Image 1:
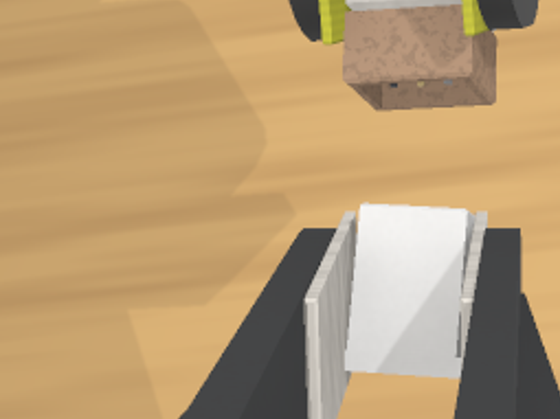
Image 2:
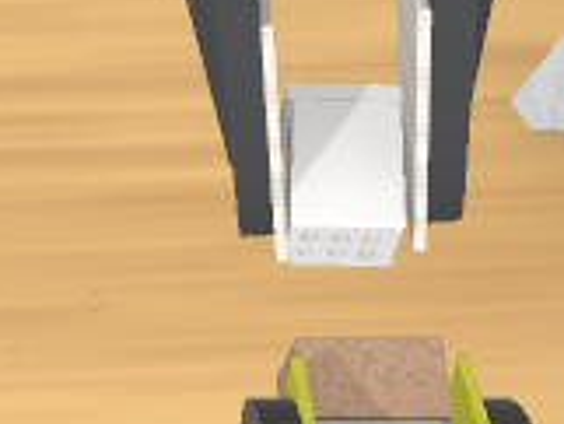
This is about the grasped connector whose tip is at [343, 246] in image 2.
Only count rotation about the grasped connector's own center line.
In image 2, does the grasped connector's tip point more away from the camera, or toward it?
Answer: Toward

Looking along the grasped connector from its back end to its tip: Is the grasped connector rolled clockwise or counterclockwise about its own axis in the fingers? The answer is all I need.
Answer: Counterclockwise

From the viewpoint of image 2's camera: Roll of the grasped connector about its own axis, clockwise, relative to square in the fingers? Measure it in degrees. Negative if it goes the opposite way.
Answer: 6

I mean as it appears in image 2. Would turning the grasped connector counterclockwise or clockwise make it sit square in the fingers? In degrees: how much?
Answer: Counterclockwise, 6°
